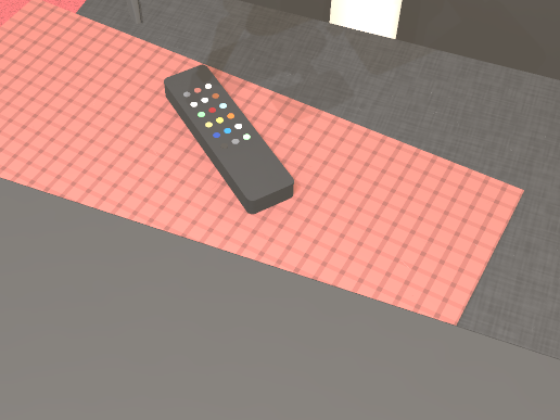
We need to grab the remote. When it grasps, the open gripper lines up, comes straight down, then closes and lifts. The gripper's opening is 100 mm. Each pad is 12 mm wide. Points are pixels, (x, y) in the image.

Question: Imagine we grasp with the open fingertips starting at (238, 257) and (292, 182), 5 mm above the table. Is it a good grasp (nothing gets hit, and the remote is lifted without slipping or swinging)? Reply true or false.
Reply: false
